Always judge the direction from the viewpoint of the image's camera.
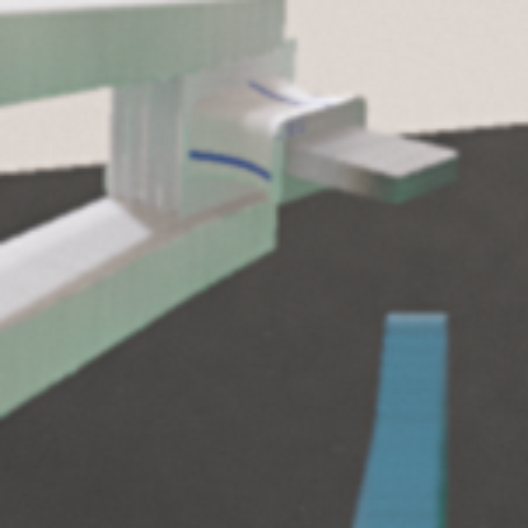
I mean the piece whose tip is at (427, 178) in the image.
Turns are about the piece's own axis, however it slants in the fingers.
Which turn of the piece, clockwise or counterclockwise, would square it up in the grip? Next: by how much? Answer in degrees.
counterclockwise, 1 degree
